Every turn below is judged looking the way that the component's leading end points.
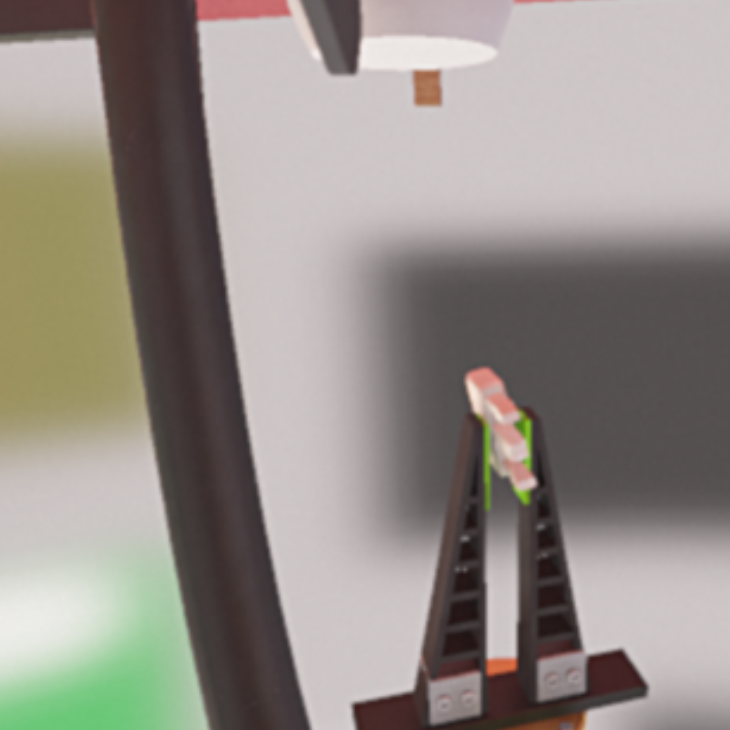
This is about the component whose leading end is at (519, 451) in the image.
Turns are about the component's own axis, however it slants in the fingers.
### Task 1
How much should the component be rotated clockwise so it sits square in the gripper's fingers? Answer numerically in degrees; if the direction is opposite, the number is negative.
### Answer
-13
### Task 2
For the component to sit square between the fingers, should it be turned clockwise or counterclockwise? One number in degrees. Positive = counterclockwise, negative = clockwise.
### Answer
13
